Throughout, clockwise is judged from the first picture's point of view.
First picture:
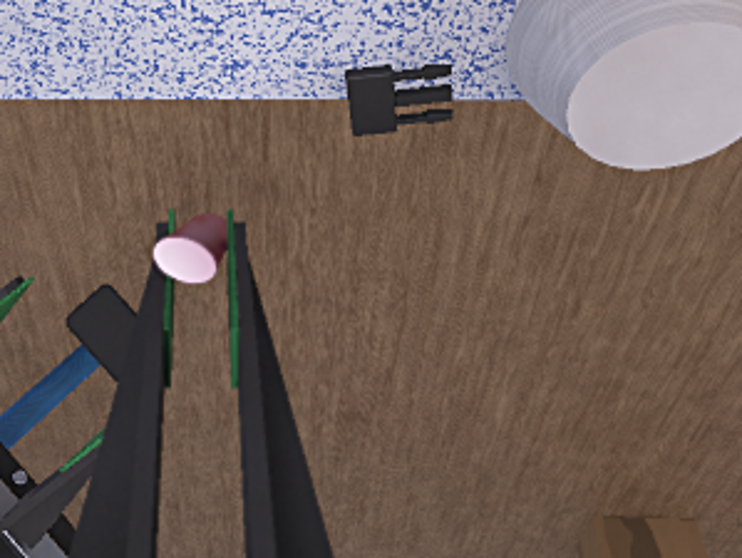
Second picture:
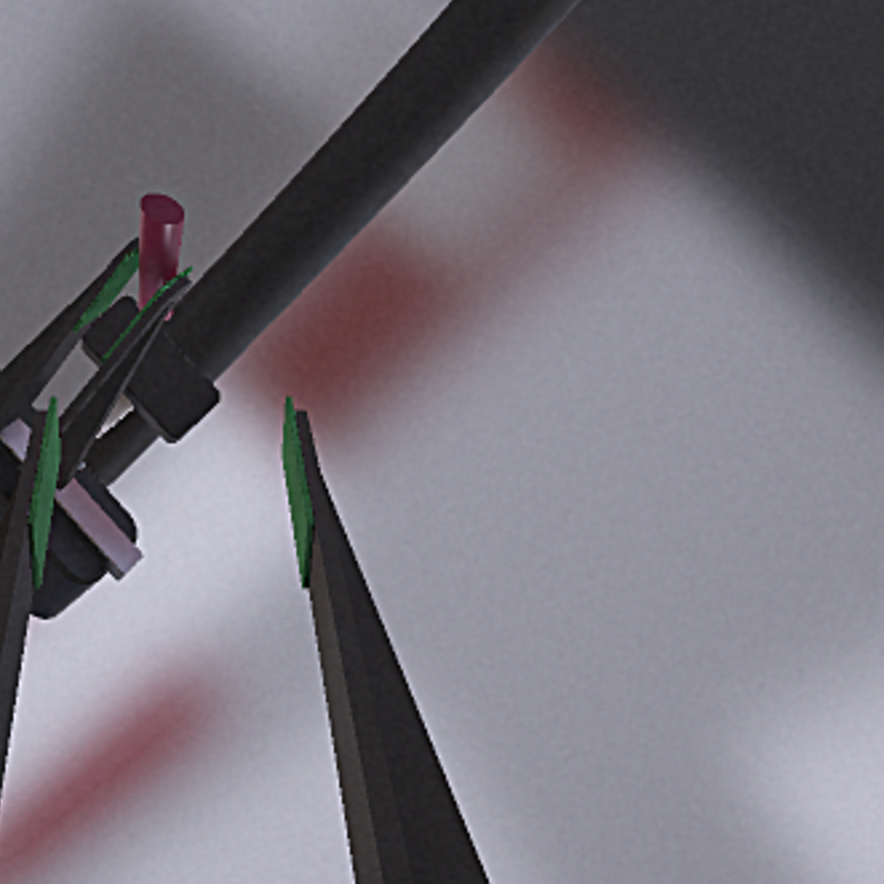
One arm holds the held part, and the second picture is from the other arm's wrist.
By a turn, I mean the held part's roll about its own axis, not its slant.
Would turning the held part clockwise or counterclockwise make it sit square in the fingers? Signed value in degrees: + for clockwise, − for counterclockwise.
-22
